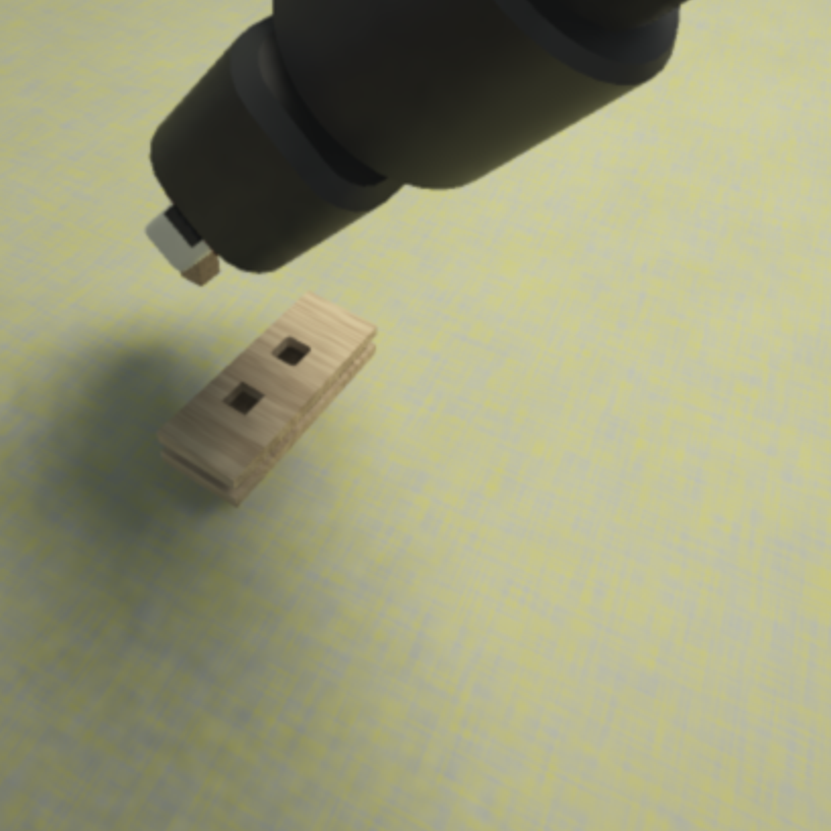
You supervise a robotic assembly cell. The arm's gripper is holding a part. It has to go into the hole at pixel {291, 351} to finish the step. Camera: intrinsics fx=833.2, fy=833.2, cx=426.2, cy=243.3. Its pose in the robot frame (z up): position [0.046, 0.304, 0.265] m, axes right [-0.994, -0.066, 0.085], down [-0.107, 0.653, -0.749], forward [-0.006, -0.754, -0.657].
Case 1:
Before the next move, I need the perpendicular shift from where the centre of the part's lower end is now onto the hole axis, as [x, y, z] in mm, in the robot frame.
[-36.6, 12.9, 0.0]
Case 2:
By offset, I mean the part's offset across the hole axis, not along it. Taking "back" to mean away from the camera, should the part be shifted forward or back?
forward
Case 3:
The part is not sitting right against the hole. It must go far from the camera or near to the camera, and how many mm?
Near to the camera, by 22.6 mm.
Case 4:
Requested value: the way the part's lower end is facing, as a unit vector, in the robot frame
[0.00, 0.00, -1.00]
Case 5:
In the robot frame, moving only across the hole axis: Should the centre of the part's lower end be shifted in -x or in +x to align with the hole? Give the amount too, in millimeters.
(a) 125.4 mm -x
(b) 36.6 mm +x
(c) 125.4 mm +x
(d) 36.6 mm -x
d
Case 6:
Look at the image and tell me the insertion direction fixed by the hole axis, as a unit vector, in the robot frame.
[0.00, 0.00, -1.00]
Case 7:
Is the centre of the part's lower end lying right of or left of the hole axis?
left
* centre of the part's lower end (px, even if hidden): [200, 274]
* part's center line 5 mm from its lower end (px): [199, 264]
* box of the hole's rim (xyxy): [269, 335, 313, 367]
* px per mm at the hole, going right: 2.6
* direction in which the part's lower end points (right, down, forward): [-0.09, 0.75, 0.66]
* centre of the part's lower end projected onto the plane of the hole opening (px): [206, 317]
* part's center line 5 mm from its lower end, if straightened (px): [199, 264]
